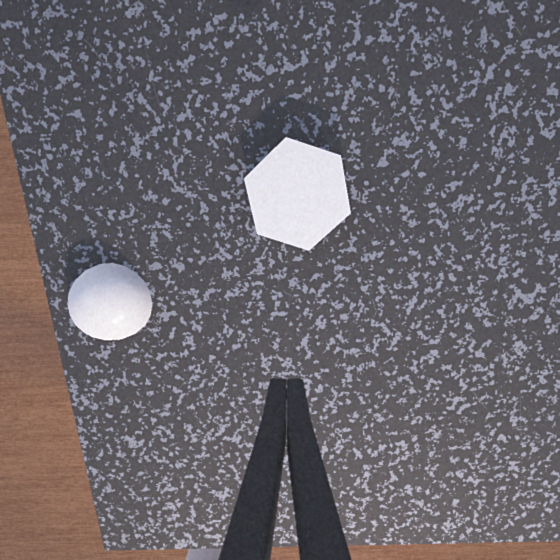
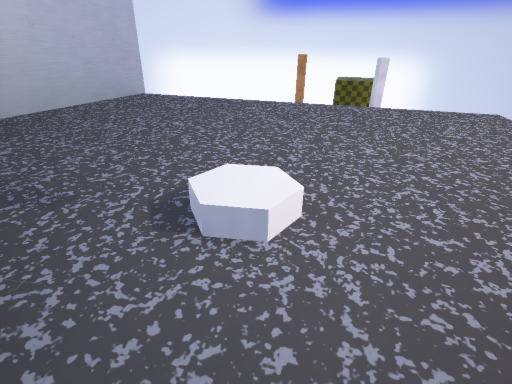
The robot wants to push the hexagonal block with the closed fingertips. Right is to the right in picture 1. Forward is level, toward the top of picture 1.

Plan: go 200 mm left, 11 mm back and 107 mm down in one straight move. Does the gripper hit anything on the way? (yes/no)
no
